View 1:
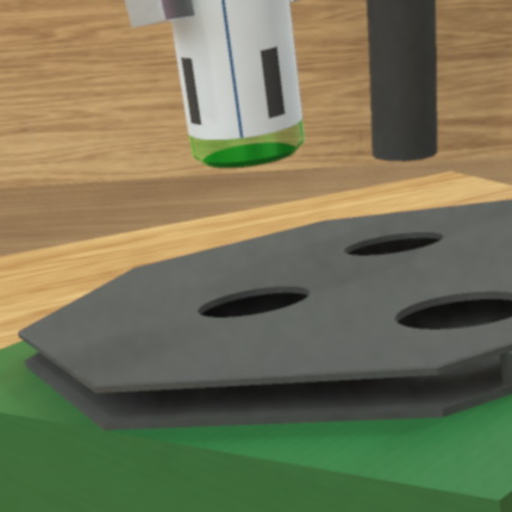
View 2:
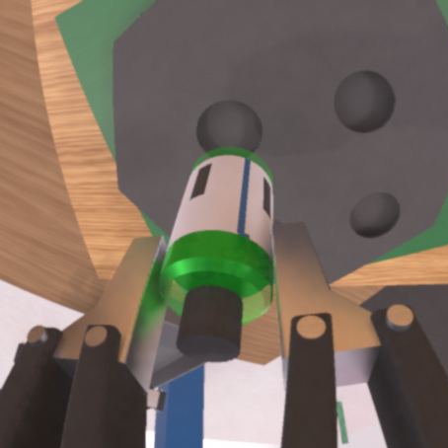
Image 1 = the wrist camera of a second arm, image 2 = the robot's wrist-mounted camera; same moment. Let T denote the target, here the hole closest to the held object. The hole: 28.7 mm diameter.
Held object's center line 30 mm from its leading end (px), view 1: (232, 26)
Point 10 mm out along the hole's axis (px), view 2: (227, 139)
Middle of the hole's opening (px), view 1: (253, 301)
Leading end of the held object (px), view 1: (249, 154)
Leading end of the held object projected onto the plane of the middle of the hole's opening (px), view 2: (235, 143)
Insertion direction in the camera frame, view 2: [-0.01, -0.61, 0.79]
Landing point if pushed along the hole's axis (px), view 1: (274, 300)
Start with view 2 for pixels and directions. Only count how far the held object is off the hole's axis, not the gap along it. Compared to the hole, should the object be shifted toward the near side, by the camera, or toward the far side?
Toward the near side, 4.7 mm.
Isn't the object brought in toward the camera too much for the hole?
No
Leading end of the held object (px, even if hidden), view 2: (231, 179)
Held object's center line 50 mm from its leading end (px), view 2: (213, 305)
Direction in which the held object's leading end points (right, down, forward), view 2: [0.03, -0.71, 0.70]
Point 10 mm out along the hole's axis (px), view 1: (247, 262)
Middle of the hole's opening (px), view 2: (229, 132)
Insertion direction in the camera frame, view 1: [0.17, 0.95, 0.25]
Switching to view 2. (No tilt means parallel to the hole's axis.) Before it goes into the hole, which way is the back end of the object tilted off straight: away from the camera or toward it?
The back end is tilted 9° away from the camera.
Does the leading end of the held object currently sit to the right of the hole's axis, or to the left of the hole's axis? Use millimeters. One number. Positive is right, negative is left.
3.5
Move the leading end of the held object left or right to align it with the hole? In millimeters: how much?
Left, 3.5 mm
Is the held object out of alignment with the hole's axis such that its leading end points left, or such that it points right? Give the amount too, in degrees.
Right, 1 degree
